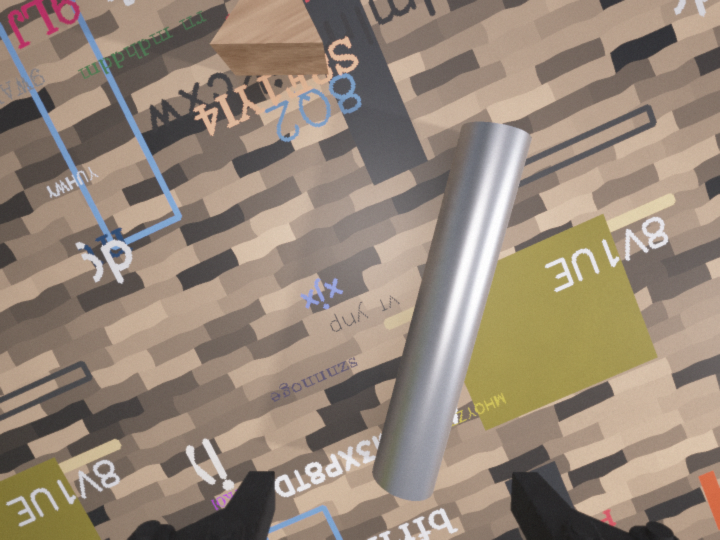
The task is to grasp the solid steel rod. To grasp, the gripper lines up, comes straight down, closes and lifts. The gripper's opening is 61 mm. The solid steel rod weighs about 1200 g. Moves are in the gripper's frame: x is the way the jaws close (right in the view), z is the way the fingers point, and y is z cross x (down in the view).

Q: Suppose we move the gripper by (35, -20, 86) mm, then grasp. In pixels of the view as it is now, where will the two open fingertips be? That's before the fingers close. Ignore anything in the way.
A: (387, 329) and (519, 330)

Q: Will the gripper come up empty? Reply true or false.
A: true

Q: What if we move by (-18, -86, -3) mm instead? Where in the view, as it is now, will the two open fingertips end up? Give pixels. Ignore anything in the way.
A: (186, 145) and (455, 148)
